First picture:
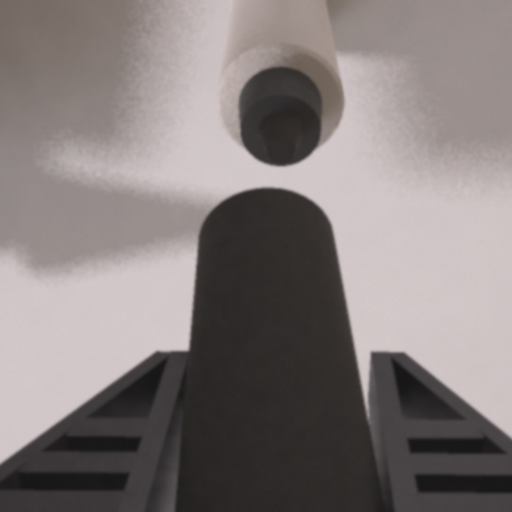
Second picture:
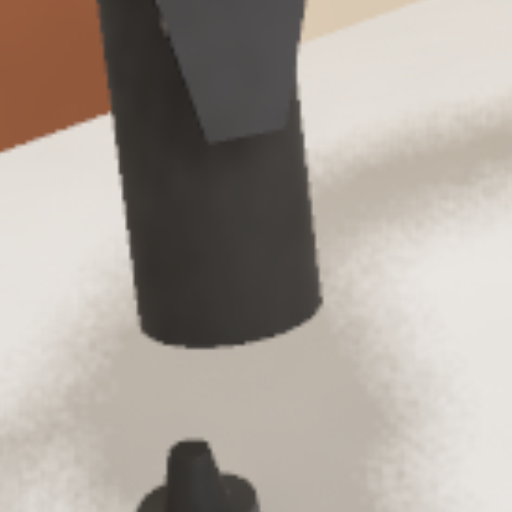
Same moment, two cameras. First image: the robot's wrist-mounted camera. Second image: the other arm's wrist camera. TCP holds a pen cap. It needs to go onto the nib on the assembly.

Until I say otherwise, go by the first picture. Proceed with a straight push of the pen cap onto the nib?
No. Tilt the pen cap's back end 2.3° to the left, pivoting on its leading end. Shift the pen cap 2 mm to the right and 5 mm nearer to the camera. Then guide it straight on.
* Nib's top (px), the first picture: [281, 151]
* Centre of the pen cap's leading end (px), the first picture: [266, 242]
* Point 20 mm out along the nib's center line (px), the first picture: [282, 243]
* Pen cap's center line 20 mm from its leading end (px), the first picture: [272, 371]
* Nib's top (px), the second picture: [188, 448]
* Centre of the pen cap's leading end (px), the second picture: [231, 313]
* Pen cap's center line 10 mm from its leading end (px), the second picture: [218, 204]
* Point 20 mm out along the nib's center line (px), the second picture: [159, 239]
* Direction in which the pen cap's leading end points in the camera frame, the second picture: [0.11, 0.99, 0.12]
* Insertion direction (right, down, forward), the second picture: [0.11, 0.98, 0.16]
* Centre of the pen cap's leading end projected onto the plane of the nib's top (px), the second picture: [249, 446]
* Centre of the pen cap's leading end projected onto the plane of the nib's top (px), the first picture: [267, 185]
